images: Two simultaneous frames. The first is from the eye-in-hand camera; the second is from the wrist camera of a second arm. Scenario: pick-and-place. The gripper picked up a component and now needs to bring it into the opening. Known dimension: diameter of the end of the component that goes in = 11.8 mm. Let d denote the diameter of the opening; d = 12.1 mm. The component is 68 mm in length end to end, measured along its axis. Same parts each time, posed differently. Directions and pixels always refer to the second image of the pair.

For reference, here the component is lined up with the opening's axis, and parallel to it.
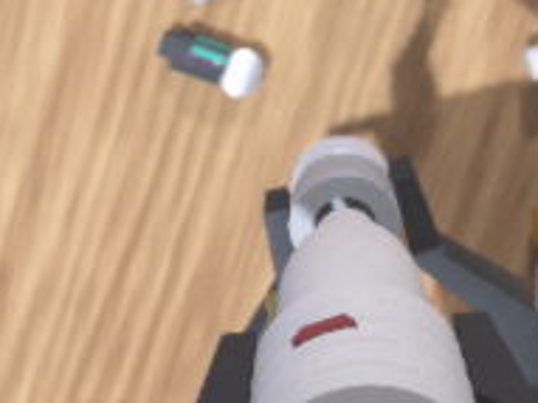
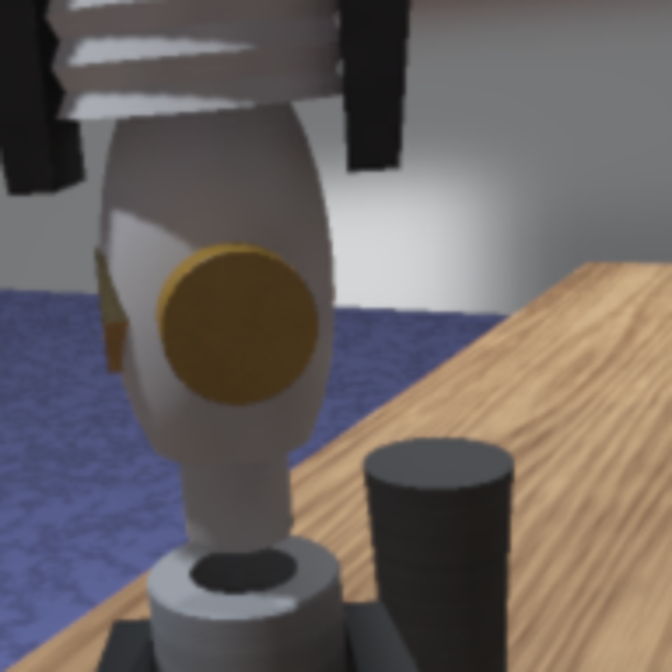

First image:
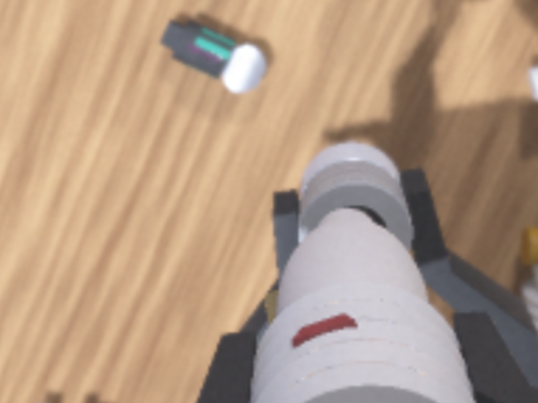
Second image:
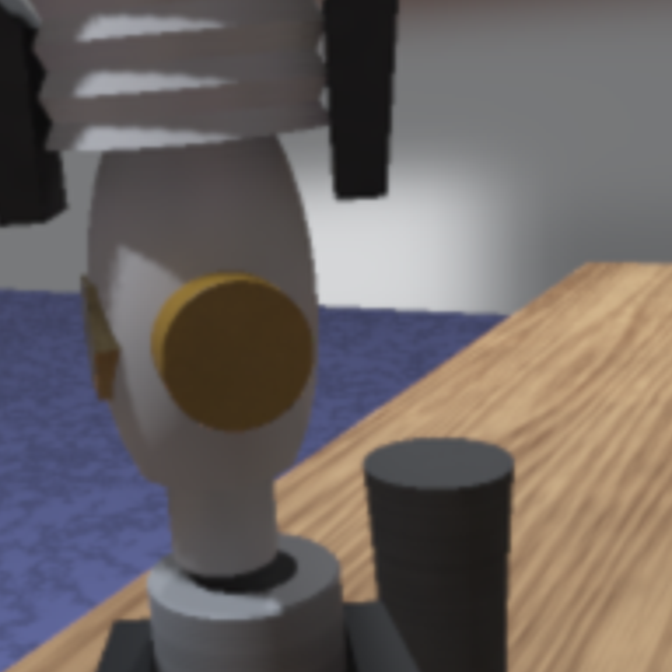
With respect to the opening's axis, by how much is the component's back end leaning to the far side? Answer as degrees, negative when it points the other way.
0
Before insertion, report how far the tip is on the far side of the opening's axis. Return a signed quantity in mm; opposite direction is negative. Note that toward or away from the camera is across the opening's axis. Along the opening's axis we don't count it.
1
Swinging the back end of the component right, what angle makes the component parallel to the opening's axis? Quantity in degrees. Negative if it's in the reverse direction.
0
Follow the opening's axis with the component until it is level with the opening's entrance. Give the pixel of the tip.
(227,567)

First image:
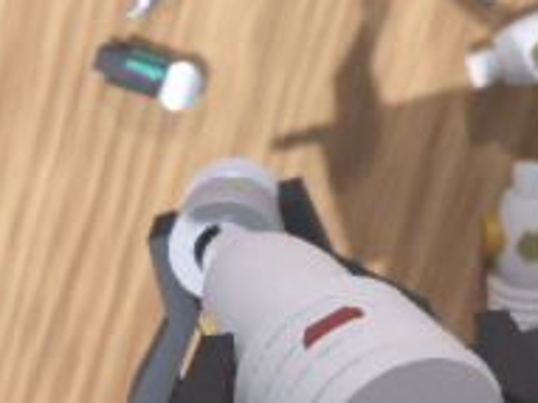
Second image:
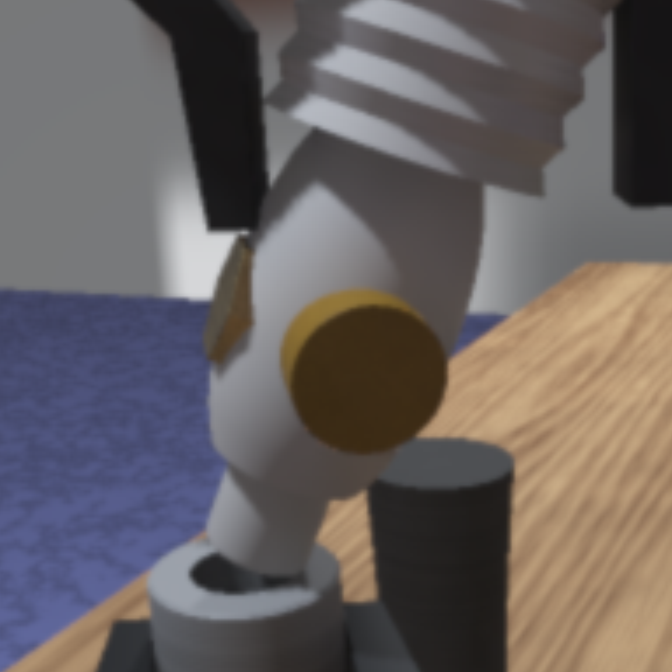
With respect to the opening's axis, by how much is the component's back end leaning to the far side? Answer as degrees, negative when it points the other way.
-3
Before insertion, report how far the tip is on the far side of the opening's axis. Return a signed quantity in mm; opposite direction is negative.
0
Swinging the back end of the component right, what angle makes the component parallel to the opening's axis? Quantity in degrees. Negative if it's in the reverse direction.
-23
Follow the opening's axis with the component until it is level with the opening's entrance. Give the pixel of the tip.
(257,569)
